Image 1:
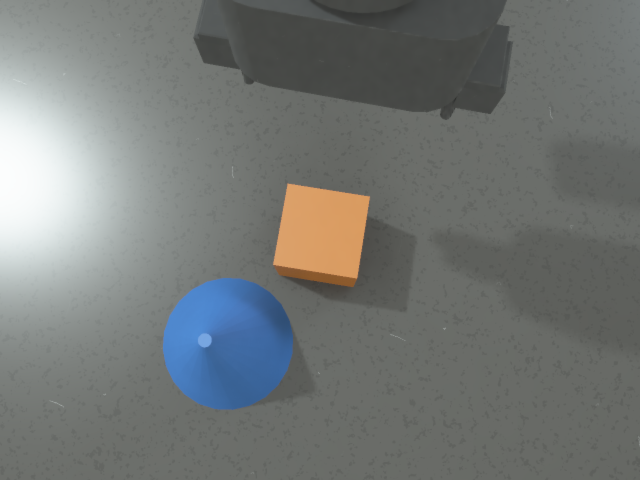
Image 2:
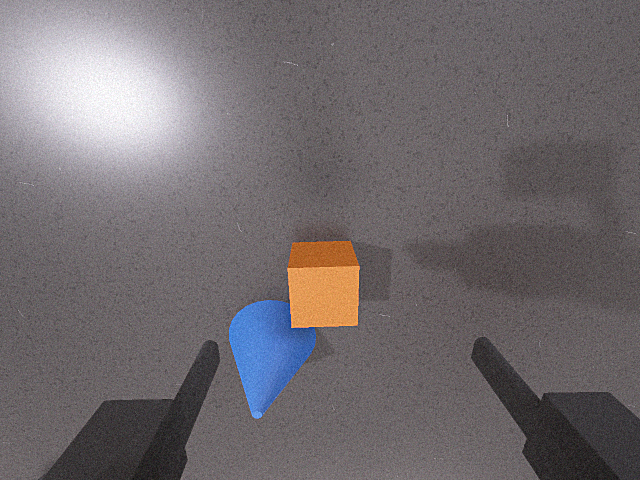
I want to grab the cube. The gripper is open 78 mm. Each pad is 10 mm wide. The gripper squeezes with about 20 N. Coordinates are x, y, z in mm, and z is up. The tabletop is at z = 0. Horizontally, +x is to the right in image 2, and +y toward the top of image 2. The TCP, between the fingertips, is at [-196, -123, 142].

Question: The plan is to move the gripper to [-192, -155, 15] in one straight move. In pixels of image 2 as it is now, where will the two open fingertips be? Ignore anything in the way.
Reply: [280, 264] and [382, 264]

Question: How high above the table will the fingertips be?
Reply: 15 mm

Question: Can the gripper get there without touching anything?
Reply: Yes

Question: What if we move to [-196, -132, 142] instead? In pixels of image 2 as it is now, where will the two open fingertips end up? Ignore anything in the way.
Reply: [222, 374] and [467, 371]

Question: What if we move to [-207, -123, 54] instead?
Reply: [247, 245] and [377, 244]

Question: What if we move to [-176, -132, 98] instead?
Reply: [294, 298] and [460, 296]

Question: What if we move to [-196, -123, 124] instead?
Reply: [234, 316] and [446, 314]

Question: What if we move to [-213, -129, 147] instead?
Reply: [158, 380] and [421, 376]

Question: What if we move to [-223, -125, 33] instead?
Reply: [230, 237] and [346, 236]

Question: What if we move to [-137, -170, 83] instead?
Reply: [367, 341] and [504, 339]

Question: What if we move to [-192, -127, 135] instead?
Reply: [238, 345] and [467, 342]
